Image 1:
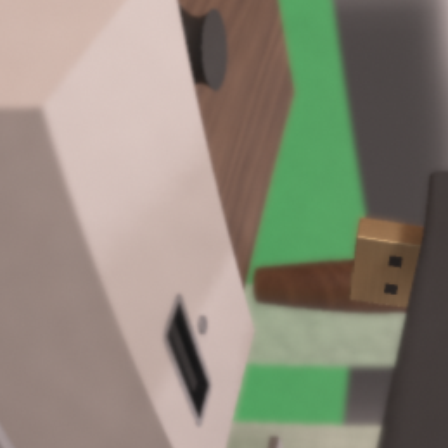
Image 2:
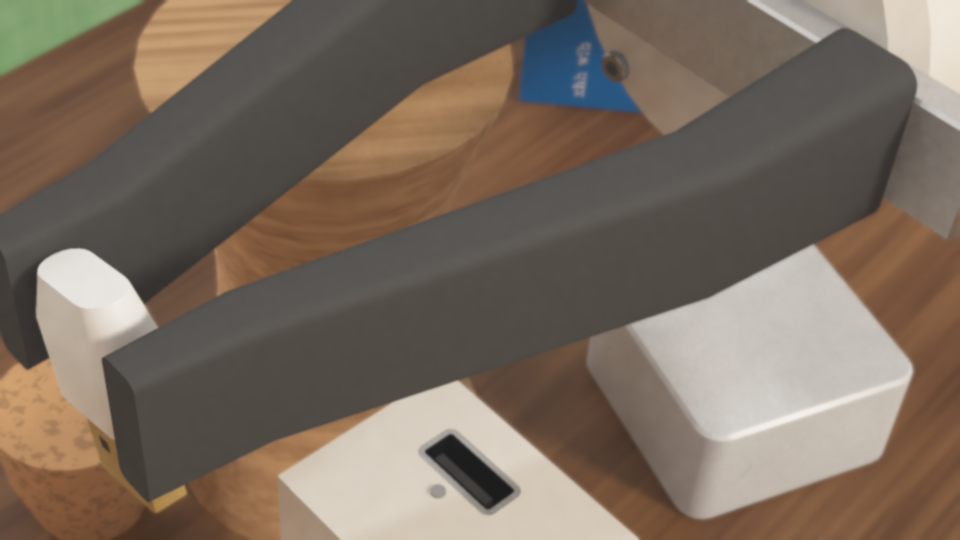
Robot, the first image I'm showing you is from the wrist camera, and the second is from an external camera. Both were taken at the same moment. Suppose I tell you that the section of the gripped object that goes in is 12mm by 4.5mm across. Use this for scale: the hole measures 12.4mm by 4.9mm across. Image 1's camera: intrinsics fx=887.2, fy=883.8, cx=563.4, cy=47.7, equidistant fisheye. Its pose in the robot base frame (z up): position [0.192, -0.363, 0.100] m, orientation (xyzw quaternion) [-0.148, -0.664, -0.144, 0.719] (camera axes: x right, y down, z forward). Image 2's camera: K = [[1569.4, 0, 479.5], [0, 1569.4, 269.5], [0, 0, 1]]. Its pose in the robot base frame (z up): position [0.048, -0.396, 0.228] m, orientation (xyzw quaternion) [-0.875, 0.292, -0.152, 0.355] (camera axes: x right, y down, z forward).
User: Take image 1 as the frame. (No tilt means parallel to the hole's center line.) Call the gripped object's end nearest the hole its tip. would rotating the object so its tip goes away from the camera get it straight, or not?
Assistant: yes

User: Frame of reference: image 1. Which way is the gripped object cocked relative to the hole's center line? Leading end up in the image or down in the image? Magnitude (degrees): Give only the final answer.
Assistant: 9° up

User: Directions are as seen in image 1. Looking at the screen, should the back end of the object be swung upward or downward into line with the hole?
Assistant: upward

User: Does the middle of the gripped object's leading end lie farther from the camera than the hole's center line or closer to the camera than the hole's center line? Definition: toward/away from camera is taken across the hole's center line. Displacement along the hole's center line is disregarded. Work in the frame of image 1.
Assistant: farther

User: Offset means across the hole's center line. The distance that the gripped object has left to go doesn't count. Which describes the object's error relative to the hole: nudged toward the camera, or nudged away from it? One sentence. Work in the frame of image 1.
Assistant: It's nudged away from the camera.
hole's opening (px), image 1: (188, 362)
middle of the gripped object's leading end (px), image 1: (353, 258)
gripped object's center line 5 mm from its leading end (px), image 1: (389, 263)
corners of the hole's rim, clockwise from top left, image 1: (178, 299), (209, 384), (199, 421), (165, 336)
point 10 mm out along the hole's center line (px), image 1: (286, 366)
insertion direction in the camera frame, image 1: [-1.00, 0.02, -0.07]
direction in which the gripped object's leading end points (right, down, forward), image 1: [-0.97, -0.17, -0.18]
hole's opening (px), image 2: (469, 471)
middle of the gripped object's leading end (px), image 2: (144, 480)
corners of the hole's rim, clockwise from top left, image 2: (422, 451), (451, 432), (516, 491), (487, 511)
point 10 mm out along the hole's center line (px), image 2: (473, 421)
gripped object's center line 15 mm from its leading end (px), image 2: (114, 382)
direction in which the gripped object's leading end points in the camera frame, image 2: [0.09, 0.81, 0.58]
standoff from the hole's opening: 10 mm
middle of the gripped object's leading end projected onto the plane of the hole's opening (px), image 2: (151, 532)
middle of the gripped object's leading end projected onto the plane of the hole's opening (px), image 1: (281, 258)
